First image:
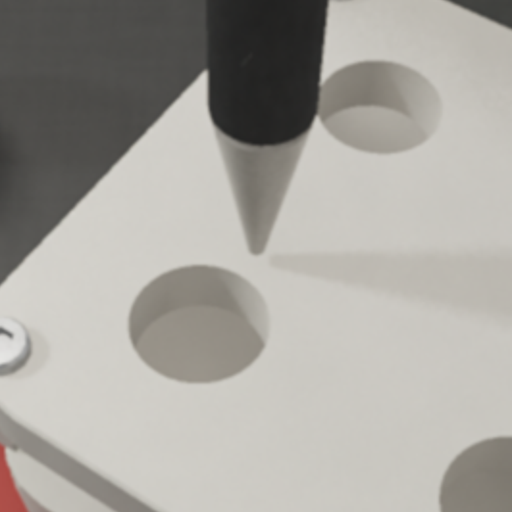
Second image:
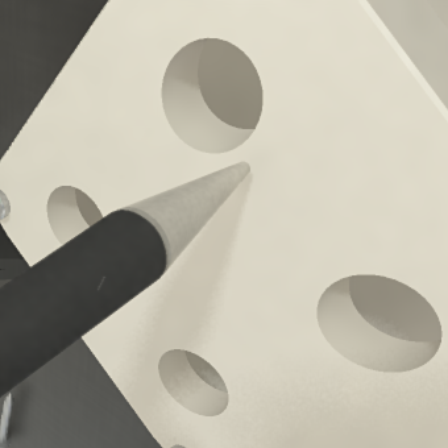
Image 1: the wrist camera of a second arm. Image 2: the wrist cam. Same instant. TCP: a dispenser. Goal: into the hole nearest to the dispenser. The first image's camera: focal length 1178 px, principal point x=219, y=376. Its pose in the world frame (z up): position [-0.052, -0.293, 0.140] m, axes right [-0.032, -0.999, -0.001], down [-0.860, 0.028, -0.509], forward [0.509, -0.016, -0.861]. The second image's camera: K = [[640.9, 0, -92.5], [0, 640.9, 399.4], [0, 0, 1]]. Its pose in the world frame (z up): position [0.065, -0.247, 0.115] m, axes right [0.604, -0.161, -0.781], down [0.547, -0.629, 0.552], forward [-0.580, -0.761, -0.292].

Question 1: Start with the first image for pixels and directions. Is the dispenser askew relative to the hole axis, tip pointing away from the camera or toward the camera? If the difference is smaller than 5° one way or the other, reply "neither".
neither
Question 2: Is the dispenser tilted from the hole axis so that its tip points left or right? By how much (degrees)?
0.0°
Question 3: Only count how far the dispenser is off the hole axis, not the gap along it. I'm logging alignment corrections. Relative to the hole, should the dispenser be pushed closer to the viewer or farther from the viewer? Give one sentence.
It should be pushed closer to the viewer.
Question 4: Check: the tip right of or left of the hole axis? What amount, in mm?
right, 6.0 mm
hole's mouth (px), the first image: x=199, y=322
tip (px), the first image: x=256, y=248
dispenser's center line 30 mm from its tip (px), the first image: x=265, y=39
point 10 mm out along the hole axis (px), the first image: x=197, y=267
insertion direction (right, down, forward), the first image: [0.00, 0.51, 0.86]
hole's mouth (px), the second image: x=209, y=98
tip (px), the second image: x=243, y=168
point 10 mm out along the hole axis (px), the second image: x=159, y=130
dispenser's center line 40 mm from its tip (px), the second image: x=26, y=322
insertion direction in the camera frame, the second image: [0.78, -0.55, 0.29]
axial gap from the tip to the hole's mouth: 1.9 mm
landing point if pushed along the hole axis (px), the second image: x=252, y=162
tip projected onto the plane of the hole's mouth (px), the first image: x=255, y=258
